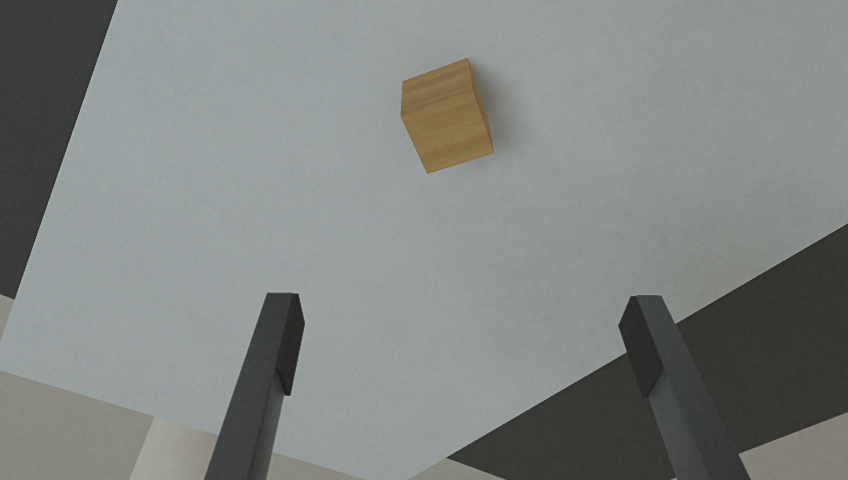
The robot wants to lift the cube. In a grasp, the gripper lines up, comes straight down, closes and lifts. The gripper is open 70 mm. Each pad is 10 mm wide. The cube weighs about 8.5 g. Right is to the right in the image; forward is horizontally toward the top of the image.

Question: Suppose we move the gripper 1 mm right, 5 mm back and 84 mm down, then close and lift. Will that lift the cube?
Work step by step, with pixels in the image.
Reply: Open fingertips: [348, 125] and [554, 127]
Their height above the table: 17 mm
Way in: clear.
The fingers overlap it by 7 mm from their tips.
Width at the pads: 29 mm
Once gripped, the pads press on it about 10° from head-on.
Weight: about 8.5 g
Center of mass: [447, 116], 1 mm horizontally from the middle of where it's gripped
The pads can hold that.
Answer: Yes.
